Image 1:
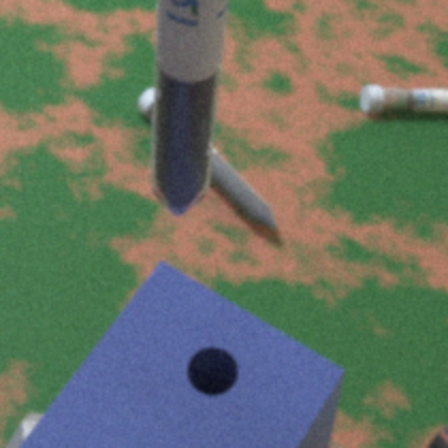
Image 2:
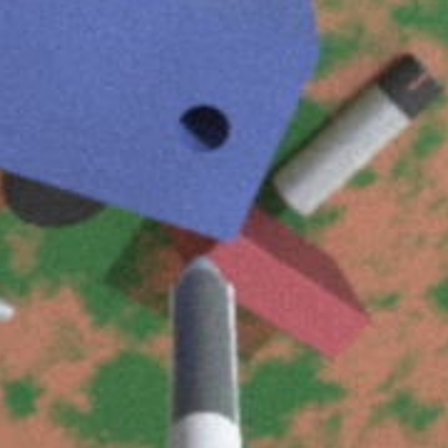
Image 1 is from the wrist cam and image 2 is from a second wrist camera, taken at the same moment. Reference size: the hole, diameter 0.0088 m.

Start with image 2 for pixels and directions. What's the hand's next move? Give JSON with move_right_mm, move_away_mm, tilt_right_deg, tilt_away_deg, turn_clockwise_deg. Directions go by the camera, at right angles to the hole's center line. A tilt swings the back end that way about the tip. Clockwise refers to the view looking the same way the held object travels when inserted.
{"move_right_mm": 0.4, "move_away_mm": 5.6, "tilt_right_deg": 0, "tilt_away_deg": -3, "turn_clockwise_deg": 0}
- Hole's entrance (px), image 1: (212, 371)
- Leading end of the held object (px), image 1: (177, 210)
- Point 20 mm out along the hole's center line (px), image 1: (214, 315)
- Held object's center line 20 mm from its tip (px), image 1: (183, 129)
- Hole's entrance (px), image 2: (203, 128)
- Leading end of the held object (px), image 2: (200, 262)
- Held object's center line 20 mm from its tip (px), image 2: (202, 355)
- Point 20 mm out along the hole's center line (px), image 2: (203, 188)
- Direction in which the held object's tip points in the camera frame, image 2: [-0.01, -0.56, 0.83]
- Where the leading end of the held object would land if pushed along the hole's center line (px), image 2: (200, 97)
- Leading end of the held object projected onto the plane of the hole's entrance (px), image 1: (180, 366)

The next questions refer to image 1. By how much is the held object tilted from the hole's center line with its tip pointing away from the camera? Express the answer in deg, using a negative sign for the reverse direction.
0

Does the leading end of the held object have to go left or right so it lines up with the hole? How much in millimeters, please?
6 mm right
